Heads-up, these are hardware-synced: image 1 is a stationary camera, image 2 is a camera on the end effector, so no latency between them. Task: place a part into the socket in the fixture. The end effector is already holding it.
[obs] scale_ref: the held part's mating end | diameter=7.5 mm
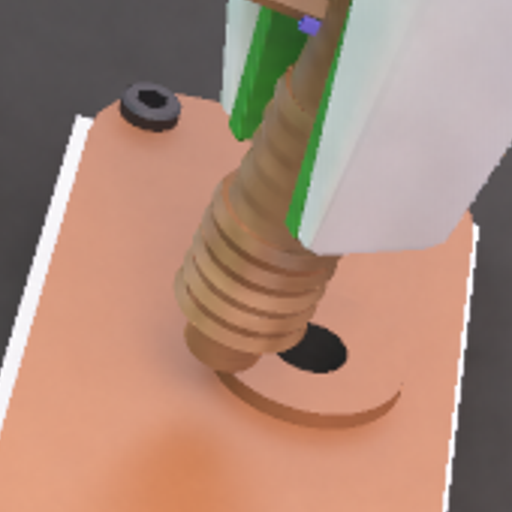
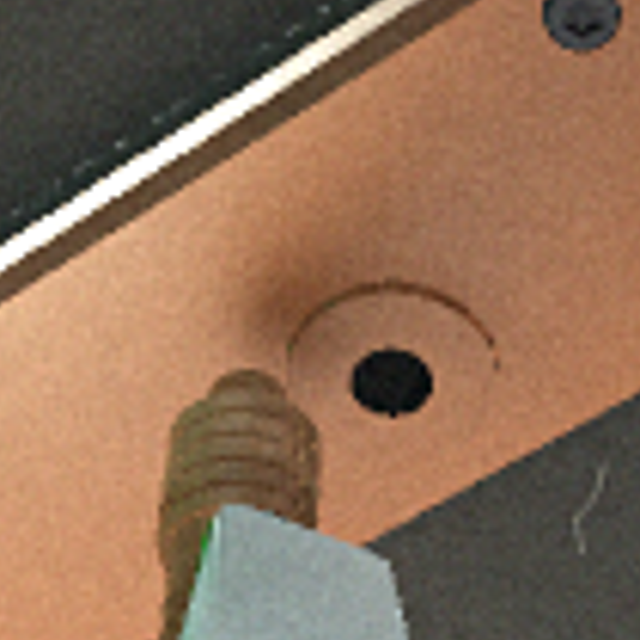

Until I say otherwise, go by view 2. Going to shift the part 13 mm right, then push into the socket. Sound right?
No. Tilt the part's rear end 2.6° left and 6.5° toward the camera, pivoting on its tip. Then make that move, and slide it straight in.
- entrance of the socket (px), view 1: [309, 347]
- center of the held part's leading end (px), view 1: [221, 345]
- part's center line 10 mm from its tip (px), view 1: [256, 269]
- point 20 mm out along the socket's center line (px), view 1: [360, 185]
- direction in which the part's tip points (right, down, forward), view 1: [-0.42, 0.66, 0.62]
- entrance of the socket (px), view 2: [392, 383]
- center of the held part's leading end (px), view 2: [248, 399]
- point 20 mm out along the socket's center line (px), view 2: [385, 533]
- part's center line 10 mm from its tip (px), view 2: [241, 484]
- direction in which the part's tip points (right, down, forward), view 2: [-0.06, -0.59, 0.81]
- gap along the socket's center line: 5 mm
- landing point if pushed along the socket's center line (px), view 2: [253, 367]
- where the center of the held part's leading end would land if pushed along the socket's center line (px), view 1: [210, 382]
